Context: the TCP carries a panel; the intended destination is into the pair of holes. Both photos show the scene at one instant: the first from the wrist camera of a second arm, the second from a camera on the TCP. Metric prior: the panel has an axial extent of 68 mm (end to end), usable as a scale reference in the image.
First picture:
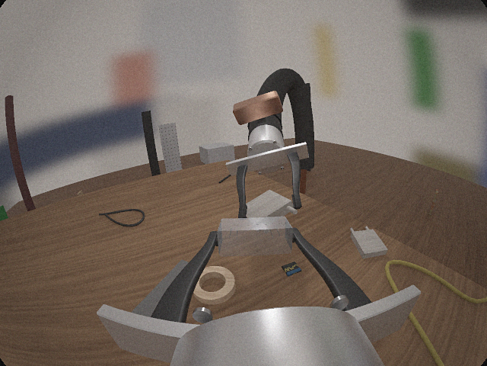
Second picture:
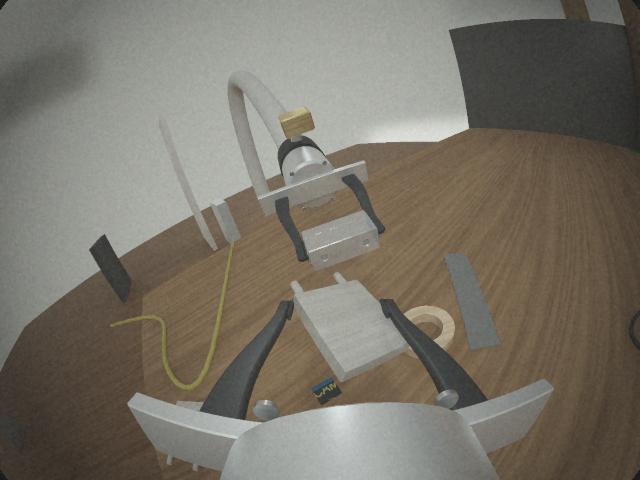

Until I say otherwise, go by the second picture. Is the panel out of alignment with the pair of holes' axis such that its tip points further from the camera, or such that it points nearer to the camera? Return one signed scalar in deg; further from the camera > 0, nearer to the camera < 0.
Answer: +1
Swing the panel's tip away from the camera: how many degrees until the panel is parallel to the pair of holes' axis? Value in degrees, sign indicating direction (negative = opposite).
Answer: -1
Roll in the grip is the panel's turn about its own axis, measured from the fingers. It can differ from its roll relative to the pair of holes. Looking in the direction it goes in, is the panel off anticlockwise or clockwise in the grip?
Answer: clockwise
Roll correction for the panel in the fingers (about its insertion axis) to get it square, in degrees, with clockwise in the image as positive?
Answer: -10°
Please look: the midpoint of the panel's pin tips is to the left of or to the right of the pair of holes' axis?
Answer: left
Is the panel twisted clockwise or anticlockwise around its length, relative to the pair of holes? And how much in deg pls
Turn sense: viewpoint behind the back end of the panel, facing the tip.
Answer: clockwise, 26°
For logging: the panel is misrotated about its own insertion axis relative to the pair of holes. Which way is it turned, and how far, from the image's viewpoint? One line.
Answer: clockwise 26 degrees
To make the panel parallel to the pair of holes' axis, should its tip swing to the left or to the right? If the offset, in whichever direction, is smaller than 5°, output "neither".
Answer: right
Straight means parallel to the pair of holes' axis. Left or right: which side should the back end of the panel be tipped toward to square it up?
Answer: Left
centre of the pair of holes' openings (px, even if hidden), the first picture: (253, 229)
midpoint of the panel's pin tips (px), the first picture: (281, 221)
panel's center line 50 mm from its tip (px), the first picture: (261, 206)
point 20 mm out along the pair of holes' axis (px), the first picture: (252, 220)
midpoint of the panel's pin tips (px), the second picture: (315, 278)
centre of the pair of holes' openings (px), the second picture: (345, 250)
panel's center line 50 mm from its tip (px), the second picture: (359, 334)
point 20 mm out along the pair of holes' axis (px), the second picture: (355, 270)
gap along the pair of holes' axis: 14.8 mm
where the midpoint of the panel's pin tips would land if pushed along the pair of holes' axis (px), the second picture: (311, 263)
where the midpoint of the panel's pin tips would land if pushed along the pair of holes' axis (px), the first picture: (285, 228)
